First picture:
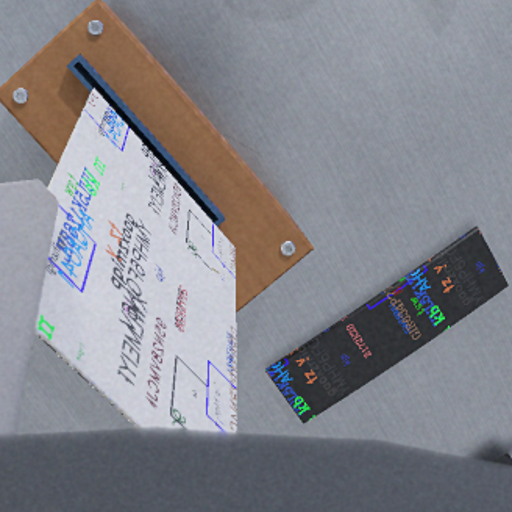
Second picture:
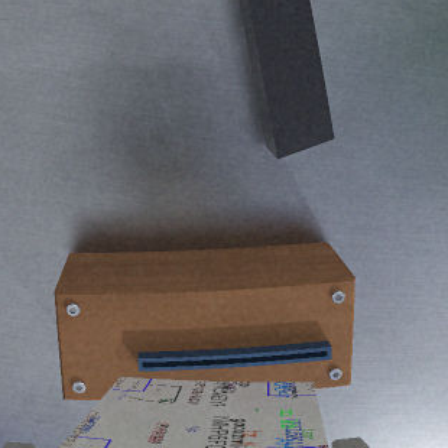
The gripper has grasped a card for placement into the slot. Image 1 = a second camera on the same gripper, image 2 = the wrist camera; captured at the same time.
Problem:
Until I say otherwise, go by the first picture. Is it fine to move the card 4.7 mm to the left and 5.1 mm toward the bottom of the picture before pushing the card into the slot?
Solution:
No. That move goes the wrong way. Tilt the card's rear end 5° to the right and 15° toward the top of the picture, pivoting on its tip. Shift the card 4.7 mm to the left and 5.1 mm toward the top of the picture. Then push it straight in.
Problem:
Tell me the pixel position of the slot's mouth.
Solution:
[147, 143]
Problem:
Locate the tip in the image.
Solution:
[166, 171]
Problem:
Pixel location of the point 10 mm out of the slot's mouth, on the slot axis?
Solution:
[147, 149]
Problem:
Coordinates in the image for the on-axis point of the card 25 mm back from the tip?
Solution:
[158, 221]
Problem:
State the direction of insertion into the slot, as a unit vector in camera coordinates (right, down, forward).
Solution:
[0.01, -0.25, 0.97]
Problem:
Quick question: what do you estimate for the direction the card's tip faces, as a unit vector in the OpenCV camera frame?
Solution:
[0.09, -0.49, 0.87]
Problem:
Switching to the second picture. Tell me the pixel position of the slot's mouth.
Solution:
[236, 361]
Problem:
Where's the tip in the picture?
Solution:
[215, 382]
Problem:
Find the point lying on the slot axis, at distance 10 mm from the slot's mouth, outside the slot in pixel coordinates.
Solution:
[239, 376]
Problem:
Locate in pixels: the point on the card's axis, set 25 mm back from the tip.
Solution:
[208, 407]
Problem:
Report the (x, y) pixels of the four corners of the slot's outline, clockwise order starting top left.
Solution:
[144, 362], [325, 351], [325, 356], [144, 367]
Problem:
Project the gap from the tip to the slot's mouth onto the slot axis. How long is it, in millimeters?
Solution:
12.8 mm
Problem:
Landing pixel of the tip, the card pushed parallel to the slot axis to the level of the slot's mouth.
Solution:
[212, 362]
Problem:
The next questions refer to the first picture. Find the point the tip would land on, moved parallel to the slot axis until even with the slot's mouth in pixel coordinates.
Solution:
[165, 162]
